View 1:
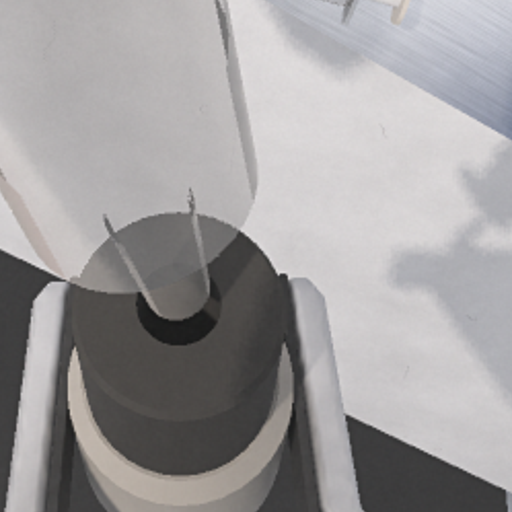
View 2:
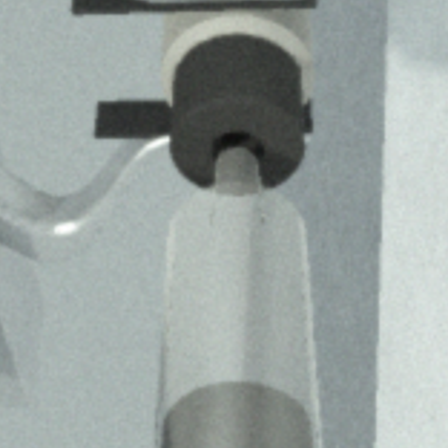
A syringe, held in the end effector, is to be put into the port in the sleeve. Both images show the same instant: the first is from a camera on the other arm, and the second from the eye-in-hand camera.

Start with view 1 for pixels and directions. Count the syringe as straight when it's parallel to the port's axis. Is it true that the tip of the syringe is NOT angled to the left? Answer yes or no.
yes
